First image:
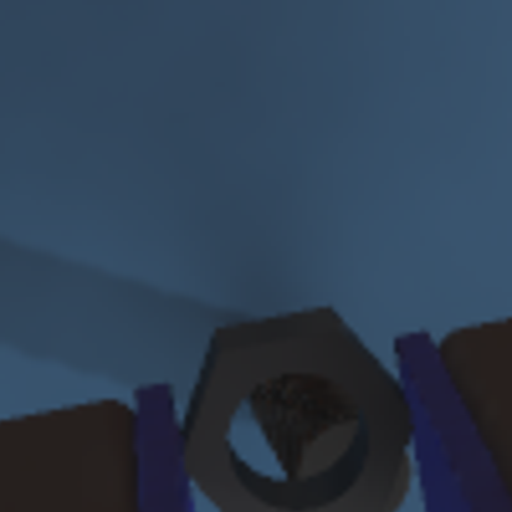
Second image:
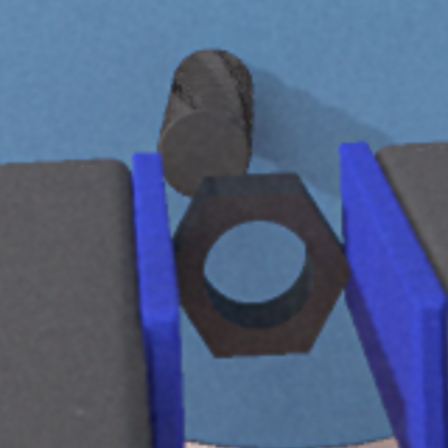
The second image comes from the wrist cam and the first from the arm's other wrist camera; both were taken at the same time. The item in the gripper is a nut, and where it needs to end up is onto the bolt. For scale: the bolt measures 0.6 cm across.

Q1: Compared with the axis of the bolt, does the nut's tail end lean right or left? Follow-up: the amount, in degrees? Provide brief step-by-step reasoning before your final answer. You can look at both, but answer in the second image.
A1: Leading end at (252, 250)
10 mm back along its center line: (265, 301)
If it were straight, that would be at (250, 302)
The difference has a component of 14.3 px right
At about 17.88 px/mm, that's 14.3 / 17.88 = 0.8 mm
Its tail end leans asin(0.8 / 10) = 5° that way, so its leading end points left
So: 5 deg right
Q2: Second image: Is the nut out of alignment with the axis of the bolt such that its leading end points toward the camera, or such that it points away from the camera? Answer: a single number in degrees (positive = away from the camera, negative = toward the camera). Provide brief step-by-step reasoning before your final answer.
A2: Leading end at (252, 250)
10 mm back along its center line: (265, 301)
If it were straight, that would be at (250, 302)
The difference has a component of 1.9 px toward the camera
At about 17.44 px/mm, that's 1.9 / 17.44 = 0.1 mm
Its tail end leans asin(0.1 / 10) = 1° that way, so its leading end points away from the camera
So: +1
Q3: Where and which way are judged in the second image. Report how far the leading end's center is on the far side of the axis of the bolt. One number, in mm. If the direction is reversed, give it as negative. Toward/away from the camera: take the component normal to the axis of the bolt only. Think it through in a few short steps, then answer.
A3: The second image: leading end at (252, 250), bolt at (203, 154)
The first image: leading end at (291, 413), bolt at (354, 475)
Let g be the gap along the axis, d the offset away from the second image's camera, and s the offset to the right in the second image
s ≈ 3.5 mm
In the second image it looks 5.3 mm out along the axis: 0.25 g + 0.97 d - 0.05 s = 5.3
In the first image it looks -4.0 mm out along the axis: 0.31 g - 0.84 d - 0.44 s = -4.0
Solving: g = 4.3 mm, d = 4.5 mm
So: +4.5
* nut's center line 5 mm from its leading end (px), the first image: (298, 441)
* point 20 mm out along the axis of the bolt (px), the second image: (191, 247)
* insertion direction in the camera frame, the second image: [0.03, -0.09, 1.00]
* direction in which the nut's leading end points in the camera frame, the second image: [-0.05, -0.08, 1.00]
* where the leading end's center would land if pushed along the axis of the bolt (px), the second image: (253, 230)
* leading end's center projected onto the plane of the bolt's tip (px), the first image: (278, 392)
